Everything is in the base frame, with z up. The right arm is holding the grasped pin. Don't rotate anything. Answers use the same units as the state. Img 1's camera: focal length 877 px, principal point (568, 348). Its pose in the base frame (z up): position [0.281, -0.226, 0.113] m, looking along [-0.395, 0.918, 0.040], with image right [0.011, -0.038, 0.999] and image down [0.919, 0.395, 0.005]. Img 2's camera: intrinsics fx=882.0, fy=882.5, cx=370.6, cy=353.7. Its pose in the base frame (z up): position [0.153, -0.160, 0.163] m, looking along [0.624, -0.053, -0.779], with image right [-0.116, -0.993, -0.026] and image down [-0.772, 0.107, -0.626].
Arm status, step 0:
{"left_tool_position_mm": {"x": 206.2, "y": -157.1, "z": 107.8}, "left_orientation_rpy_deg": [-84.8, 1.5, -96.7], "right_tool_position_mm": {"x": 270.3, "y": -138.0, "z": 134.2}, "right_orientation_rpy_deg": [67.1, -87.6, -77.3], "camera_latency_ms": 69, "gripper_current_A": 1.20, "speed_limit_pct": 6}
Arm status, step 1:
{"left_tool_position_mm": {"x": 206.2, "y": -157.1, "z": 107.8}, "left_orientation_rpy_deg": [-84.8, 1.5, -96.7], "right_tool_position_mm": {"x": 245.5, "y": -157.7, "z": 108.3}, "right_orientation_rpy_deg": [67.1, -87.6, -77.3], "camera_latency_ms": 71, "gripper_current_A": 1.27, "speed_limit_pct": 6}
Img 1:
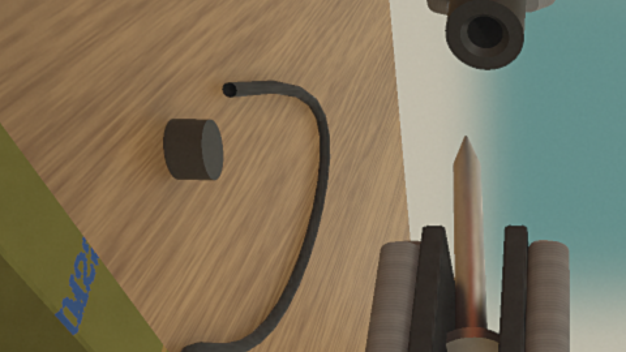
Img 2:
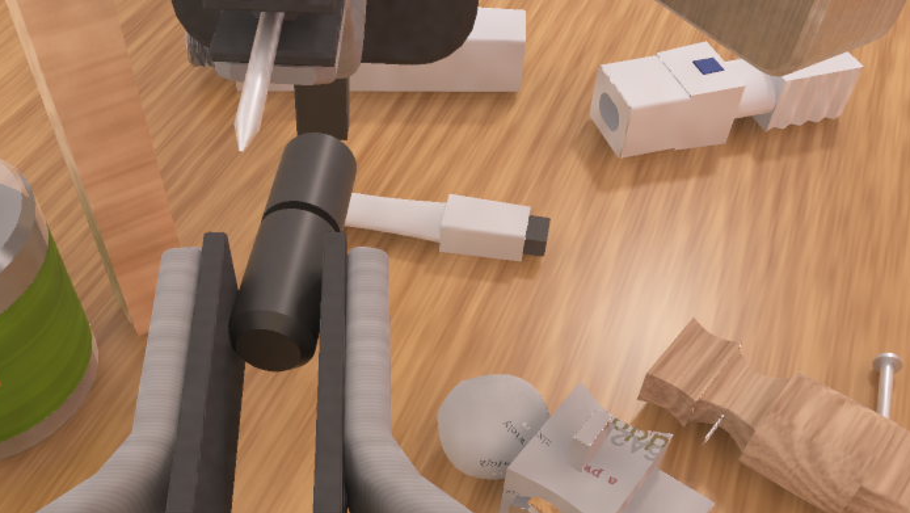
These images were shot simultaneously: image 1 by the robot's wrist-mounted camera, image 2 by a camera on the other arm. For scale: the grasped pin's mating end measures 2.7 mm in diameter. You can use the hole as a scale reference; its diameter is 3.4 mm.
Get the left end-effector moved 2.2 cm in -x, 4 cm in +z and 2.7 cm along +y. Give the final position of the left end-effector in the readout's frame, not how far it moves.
{"x": 184.2, "y": -130.1, "z": 147.8}
